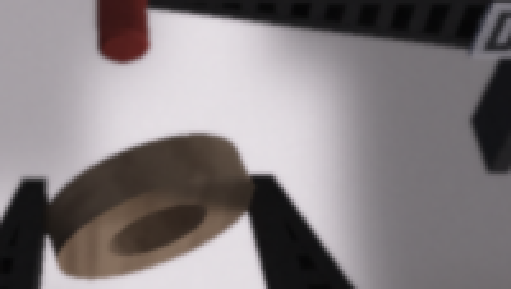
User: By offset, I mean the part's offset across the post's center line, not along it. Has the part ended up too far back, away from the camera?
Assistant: Yes
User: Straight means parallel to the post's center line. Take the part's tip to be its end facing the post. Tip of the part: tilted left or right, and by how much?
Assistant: Left by 16°
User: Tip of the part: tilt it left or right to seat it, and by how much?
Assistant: Right by 16°
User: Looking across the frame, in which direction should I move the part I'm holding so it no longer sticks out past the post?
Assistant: To the left.
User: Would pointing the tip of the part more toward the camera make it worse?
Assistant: Yes
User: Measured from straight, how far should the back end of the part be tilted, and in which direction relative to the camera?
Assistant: 9°, toward the camera
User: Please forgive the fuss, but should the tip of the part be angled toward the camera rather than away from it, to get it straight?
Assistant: No
